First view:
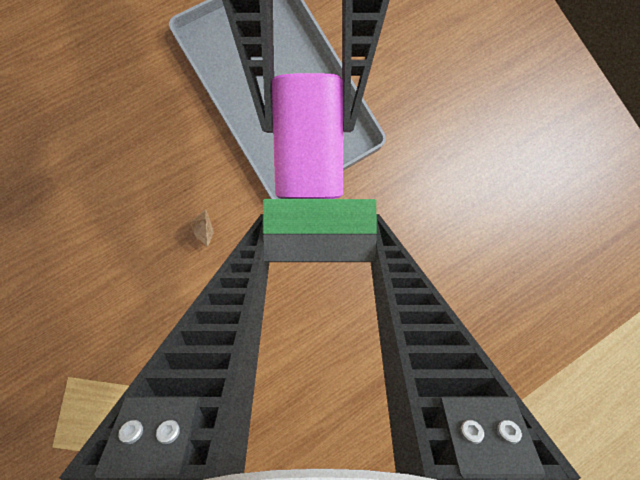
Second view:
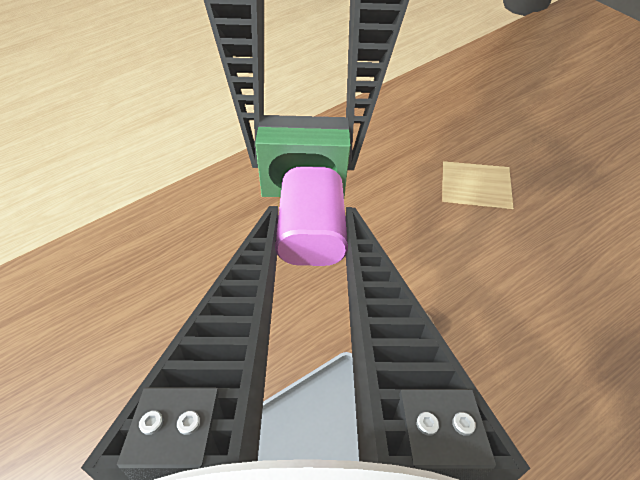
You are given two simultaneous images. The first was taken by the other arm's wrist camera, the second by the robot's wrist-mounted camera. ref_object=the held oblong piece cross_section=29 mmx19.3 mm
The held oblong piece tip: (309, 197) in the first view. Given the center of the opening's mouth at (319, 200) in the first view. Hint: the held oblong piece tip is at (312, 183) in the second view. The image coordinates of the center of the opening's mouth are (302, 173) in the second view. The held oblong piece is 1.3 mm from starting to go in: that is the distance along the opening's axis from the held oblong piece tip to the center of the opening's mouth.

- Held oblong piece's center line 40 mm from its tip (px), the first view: (307, 98)
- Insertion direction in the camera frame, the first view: [0.00, 1.00, 0.08]
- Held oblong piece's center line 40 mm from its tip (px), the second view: (311, 237)
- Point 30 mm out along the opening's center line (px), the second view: (300, 218)
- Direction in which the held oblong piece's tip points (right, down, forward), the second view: [-0.01, -0.66, 0.75]
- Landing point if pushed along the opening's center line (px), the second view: (312, 181)
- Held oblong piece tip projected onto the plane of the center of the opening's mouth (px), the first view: (309, 200)

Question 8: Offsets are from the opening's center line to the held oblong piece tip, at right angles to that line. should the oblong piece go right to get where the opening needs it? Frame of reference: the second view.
no

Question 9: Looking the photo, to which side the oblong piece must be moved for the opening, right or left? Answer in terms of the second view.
Left

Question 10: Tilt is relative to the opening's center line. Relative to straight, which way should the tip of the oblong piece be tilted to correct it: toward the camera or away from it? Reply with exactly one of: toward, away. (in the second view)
toward

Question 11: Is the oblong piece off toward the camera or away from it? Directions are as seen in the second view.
away

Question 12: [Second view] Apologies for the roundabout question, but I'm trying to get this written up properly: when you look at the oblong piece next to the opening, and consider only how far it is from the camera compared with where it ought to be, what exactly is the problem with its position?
It's too far from the camera

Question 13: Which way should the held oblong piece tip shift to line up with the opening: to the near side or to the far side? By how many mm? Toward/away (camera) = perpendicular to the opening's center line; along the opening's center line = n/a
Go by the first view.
Near side, 5.1 mm
